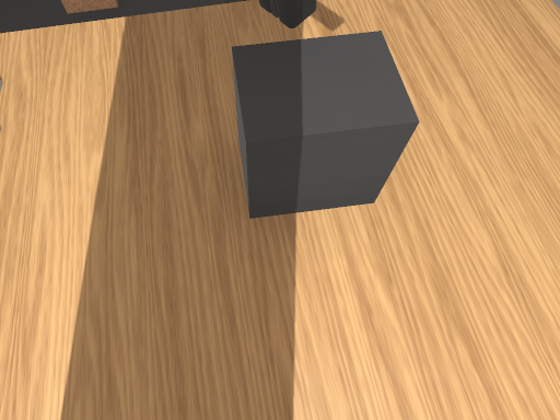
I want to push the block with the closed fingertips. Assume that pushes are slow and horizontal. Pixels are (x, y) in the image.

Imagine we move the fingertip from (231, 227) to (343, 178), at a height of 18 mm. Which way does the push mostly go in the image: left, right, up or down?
right

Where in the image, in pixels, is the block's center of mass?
(309, 132)

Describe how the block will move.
It slides, and turns counterclockwise by about 35° (seen from above).
